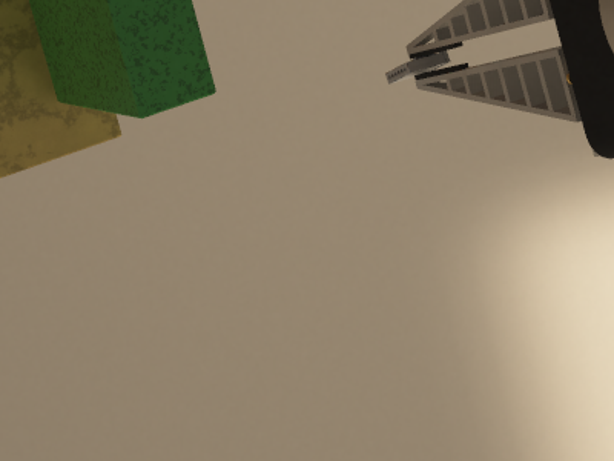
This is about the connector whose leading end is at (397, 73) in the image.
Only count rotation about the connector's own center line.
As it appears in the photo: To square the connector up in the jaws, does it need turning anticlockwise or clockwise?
clockwise
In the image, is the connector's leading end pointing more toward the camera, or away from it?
toward
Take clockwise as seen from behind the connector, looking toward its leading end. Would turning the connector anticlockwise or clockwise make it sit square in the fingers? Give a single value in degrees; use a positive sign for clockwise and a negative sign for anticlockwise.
-8
